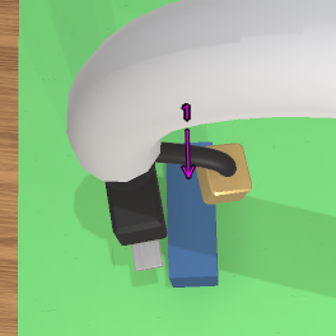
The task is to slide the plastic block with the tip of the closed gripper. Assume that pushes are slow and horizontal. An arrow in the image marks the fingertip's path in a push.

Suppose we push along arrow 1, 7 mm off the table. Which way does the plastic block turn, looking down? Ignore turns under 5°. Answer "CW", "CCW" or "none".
none
